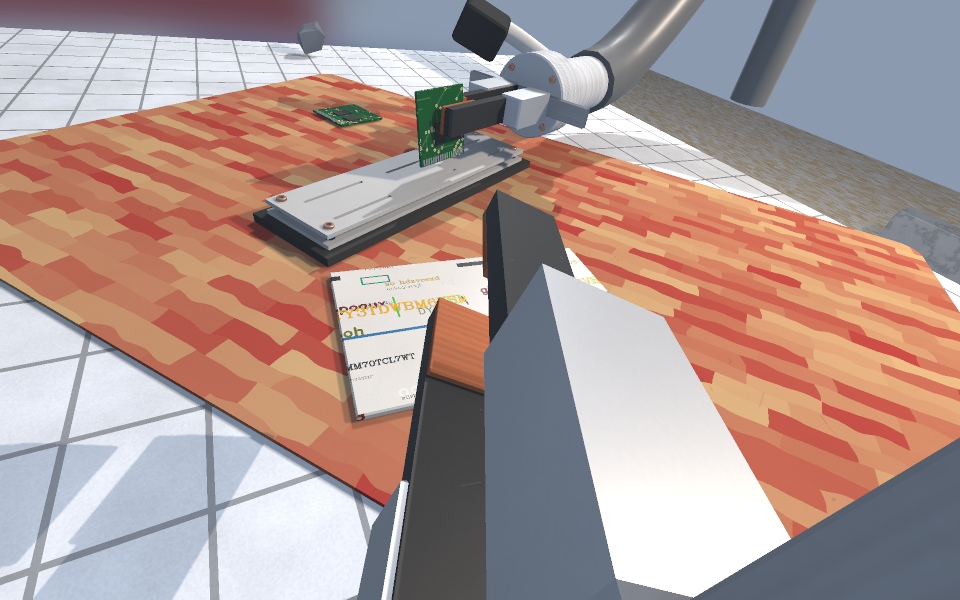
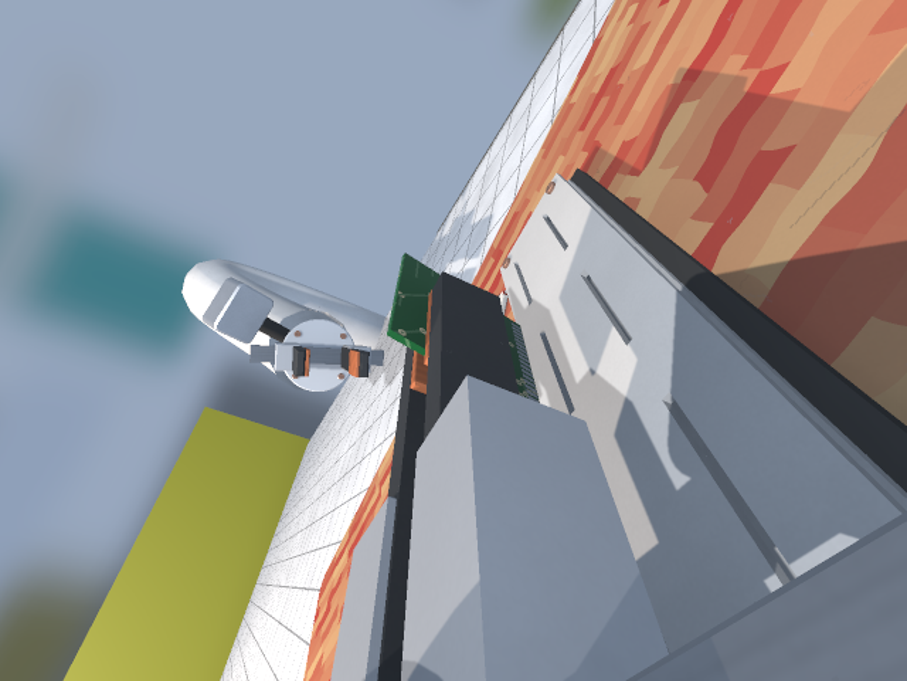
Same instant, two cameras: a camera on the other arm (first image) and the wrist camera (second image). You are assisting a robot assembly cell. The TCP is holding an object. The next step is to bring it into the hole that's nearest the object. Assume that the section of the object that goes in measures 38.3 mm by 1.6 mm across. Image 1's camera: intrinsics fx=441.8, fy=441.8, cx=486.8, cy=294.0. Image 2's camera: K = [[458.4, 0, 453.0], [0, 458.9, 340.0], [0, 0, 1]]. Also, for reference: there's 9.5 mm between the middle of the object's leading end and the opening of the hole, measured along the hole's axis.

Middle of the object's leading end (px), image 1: (442, 160)
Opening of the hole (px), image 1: (435, 177)
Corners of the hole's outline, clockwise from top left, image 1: (412, 185), (453, 168), (456, 169), (415, 186)
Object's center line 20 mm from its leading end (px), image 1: (441, 125)
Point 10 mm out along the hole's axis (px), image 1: (436, 161)
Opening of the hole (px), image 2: (554, 366)
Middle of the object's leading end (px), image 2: (528, 366)
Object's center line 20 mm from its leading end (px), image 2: (467, 329)
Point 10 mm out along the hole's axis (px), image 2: (524, 353)
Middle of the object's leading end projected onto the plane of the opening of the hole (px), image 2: (559, 379)
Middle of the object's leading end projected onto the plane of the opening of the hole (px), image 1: (441, 174)

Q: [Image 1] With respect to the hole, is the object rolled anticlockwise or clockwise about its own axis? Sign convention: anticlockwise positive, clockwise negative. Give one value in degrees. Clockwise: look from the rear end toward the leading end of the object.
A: -2

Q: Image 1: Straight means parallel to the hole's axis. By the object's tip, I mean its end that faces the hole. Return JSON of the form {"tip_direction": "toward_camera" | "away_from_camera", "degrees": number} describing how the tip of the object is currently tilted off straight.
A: {"tip_direction": "toward_camera", "degrees": 6}

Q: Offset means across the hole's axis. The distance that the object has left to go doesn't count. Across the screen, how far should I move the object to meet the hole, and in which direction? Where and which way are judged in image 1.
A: 4 mm to the left

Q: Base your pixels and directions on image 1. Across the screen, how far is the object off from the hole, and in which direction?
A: 4 mm to the right

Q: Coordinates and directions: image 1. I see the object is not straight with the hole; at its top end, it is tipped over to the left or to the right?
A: It is tipped to the left.

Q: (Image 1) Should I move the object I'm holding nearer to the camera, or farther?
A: I should move it nearer.

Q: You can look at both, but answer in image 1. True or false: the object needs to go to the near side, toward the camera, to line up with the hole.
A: True
